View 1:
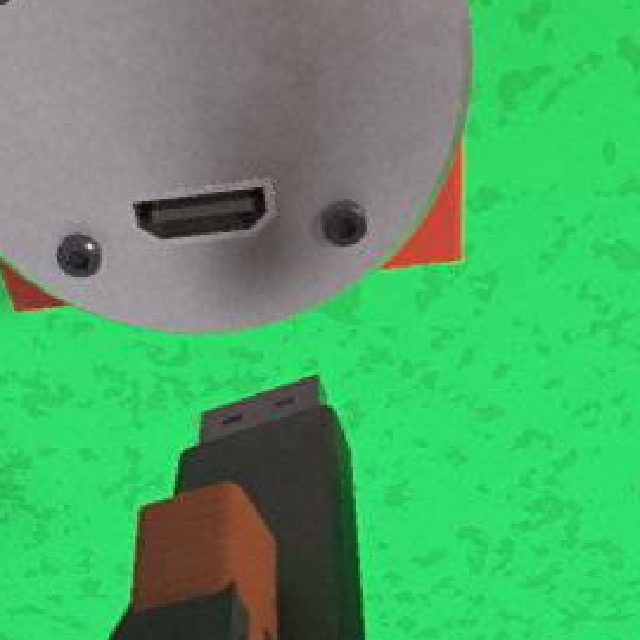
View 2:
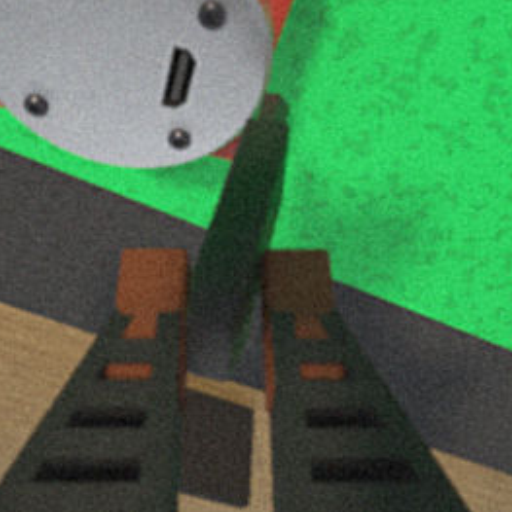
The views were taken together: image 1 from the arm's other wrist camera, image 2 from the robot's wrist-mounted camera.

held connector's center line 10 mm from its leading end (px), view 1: (264, 456)
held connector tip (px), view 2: (275, 126)
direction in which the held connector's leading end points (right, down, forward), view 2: [0.24, -0.73, 0.65]
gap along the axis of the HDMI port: 1.20 cm
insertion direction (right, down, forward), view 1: [0.01, -0.74, 0.67]
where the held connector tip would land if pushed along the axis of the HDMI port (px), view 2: (277, 83)
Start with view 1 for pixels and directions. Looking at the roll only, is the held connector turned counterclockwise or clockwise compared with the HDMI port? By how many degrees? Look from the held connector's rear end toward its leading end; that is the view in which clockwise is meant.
14° counterclockwise
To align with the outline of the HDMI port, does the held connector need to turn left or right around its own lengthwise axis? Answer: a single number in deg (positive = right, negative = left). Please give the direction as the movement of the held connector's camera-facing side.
14
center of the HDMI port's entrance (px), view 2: (179, 80)
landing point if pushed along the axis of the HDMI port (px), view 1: (266, 342)
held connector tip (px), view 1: (266, 407)
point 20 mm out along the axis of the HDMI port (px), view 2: (164, 153)
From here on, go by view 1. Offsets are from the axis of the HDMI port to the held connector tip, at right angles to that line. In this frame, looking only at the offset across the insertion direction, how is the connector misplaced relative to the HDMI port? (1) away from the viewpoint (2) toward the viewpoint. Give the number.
1
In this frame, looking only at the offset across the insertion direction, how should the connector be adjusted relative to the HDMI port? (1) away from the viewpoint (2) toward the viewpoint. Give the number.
2
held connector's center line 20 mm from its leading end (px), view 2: (251, 205)
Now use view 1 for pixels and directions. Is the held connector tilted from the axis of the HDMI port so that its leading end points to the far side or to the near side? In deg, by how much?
10° to the far side
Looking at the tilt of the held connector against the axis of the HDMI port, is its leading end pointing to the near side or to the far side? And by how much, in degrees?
10° to the far side
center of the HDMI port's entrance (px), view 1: (201, 214)
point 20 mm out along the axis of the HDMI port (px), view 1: (191, 325)
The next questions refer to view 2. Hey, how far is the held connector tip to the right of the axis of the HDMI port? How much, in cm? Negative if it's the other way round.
1.84
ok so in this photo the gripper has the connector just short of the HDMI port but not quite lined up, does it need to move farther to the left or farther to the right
farther to the left
